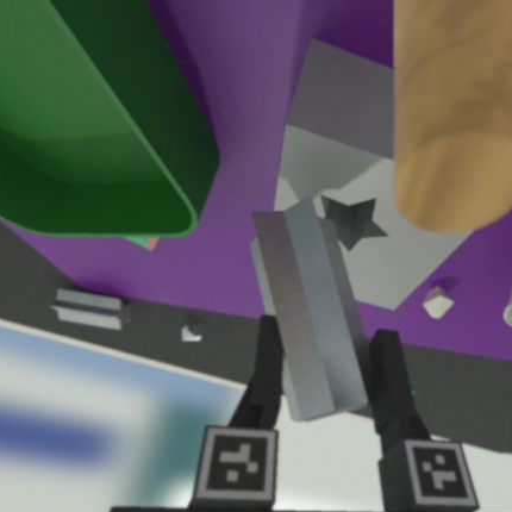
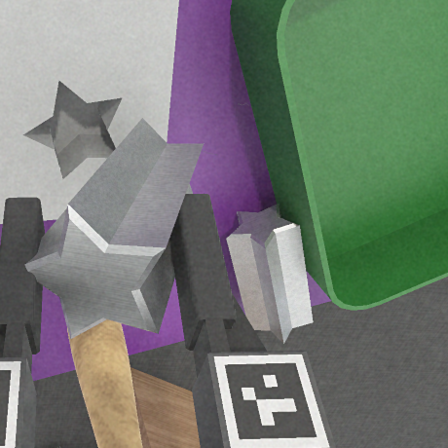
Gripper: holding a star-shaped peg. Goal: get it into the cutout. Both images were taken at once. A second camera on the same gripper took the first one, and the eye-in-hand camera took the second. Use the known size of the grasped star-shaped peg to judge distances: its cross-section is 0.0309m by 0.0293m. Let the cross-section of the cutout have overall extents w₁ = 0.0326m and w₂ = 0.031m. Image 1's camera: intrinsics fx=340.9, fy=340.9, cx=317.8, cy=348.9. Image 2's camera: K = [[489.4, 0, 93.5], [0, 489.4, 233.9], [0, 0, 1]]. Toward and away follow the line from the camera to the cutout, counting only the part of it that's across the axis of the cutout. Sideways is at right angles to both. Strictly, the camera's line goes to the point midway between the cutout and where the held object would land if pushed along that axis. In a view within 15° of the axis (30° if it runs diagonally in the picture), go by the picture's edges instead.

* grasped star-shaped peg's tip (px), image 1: x=288, y=222
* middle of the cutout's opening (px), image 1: x=348, y=223
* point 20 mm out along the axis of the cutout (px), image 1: x=340, y=267
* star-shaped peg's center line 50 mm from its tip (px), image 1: x=324, y=363
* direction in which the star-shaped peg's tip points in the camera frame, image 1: [-0.24, -0.96, 0.16]
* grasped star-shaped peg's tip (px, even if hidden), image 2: x=156, y=168
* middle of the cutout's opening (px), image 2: x=78, y=131
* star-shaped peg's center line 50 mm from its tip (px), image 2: x=114, y=244
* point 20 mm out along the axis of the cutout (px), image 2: x=87, y=158
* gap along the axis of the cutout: 14 mm
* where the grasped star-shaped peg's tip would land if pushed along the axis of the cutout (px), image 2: x=145, y=150
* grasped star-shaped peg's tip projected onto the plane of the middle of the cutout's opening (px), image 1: x=296, y=191

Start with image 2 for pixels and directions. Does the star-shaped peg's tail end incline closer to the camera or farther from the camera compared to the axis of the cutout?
closer

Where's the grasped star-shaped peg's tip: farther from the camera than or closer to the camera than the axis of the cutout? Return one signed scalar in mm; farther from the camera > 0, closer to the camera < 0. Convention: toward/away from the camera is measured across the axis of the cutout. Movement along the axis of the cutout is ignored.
16

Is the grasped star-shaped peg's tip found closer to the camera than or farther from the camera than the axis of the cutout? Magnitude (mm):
farther, 16 mm

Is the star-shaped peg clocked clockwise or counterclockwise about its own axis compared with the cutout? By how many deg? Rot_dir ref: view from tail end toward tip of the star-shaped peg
0.0°

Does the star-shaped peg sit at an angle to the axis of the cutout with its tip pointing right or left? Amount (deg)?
right, 20.8°

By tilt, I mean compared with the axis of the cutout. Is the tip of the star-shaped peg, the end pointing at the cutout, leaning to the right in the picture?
Yes

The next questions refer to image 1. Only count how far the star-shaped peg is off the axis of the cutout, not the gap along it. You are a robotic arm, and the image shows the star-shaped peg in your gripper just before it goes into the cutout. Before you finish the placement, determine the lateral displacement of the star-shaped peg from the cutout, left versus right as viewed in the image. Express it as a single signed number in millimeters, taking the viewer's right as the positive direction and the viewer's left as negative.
-22 mm
